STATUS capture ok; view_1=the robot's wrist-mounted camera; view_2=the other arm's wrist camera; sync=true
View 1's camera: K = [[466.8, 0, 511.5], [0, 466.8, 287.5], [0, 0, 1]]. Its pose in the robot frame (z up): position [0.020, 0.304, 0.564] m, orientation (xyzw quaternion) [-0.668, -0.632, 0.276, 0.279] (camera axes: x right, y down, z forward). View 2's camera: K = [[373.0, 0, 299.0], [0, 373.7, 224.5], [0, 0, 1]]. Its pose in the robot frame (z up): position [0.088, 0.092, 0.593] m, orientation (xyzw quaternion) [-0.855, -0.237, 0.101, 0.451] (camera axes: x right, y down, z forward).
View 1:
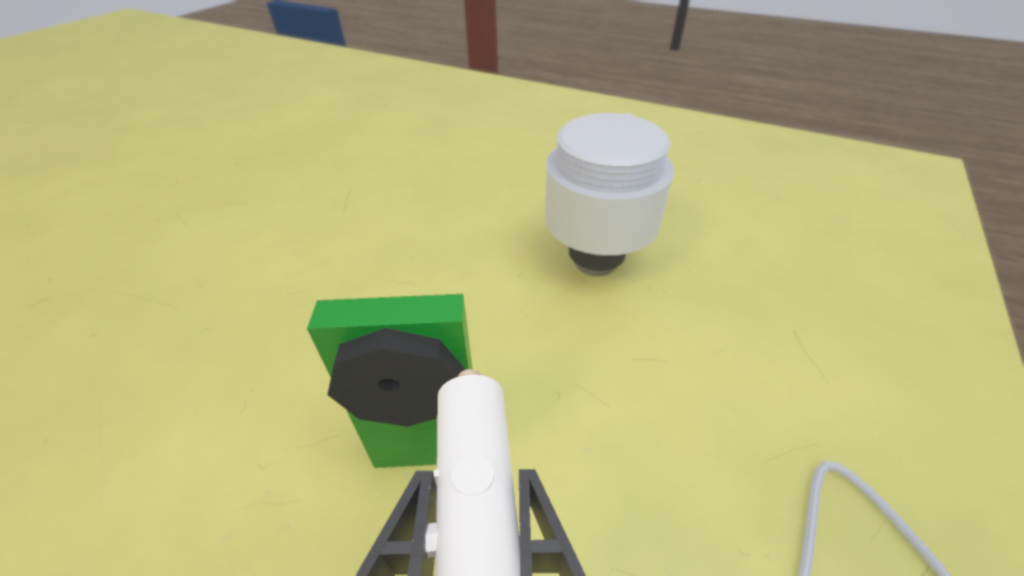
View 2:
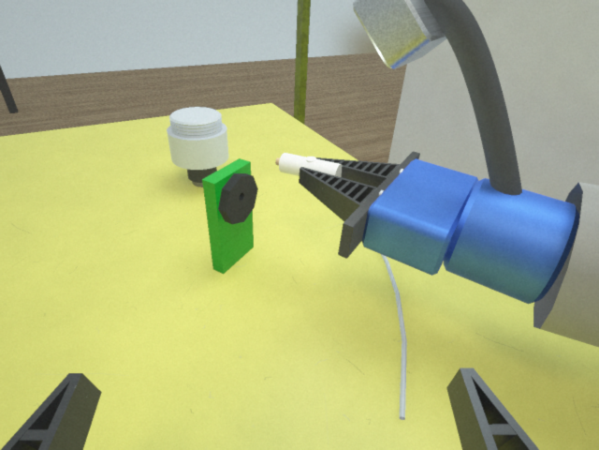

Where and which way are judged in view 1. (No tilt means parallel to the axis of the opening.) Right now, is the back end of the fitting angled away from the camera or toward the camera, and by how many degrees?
Toward the camera, 3 degrees
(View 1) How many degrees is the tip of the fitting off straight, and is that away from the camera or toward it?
3°, away from the camera
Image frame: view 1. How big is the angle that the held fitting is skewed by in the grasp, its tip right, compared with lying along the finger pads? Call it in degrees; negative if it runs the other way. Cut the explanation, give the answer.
-6
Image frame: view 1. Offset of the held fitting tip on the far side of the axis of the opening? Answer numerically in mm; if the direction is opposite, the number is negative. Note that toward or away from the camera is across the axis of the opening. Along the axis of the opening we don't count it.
-26.0
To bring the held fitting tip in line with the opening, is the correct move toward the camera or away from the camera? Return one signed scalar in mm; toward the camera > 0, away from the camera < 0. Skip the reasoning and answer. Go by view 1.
-26.0
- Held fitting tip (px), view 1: (469, 376)
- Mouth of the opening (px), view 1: (388, 384)
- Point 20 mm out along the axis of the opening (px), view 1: (377, 454)
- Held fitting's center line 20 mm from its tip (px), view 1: (474, 461)
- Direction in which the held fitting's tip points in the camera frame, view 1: [-0.11, -0.65, 0.75]
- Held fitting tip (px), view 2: (277, 161)
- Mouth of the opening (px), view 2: (241, 196)
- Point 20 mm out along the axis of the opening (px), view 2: (265, 205)
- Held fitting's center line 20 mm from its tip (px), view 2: (302, 166)
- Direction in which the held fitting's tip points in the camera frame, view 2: [-0.90, -0.25, 0.36]
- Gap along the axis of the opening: 14.1 mm
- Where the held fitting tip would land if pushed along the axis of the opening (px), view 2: (260, 156)
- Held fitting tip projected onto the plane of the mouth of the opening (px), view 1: (470, 328)
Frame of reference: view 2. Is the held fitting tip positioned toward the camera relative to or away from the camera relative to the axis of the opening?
Away
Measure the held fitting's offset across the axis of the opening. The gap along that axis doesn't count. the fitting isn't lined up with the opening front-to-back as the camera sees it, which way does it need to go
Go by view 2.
forward, toward the camera
